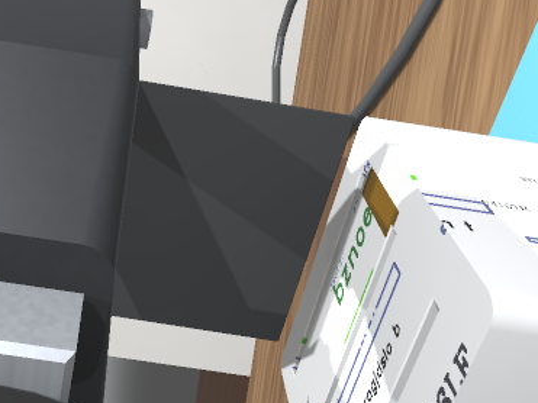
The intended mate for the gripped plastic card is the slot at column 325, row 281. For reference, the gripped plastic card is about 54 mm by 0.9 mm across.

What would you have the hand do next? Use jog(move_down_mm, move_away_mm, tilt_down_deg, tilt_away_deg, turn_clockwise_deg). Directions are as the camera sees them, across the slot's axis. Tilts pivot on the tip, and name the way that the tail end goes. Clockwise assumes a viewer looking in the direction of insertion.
jog(8.6, 18.4, 1, 0, 0)
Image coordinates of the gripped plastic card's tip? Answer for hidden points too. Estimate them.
[313, 238]
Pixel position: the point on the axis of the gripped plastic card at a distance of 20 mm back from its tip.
[214, 222]
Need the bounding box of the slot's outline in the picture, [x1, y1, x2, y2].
[292, 172, 363, 376]
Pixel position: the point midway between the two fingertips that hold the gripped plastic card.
[47, 189]
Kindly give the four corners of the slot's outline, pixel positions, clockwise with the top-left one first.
[360, 172], [363, 178], [294, 376], [292, 368]
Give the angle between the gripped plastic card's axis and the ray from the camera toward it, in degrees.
71
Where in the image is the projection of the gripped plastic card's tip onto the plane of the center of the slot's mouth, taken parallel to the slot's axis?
[361, 245]
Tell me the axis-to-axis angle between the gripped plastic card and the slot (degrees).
1
